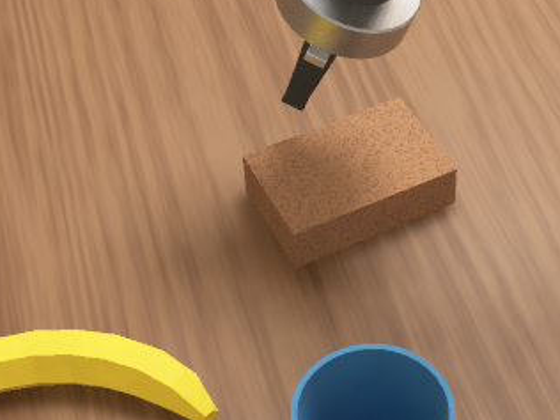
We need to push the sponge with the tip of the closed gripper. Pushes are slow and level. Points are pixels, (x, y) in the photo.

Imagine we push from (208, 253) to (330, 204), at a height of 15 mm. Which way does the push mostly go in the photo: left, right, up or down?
right

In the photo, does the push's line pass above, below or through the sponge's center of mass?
Below it

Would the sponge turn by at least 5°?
Yes.
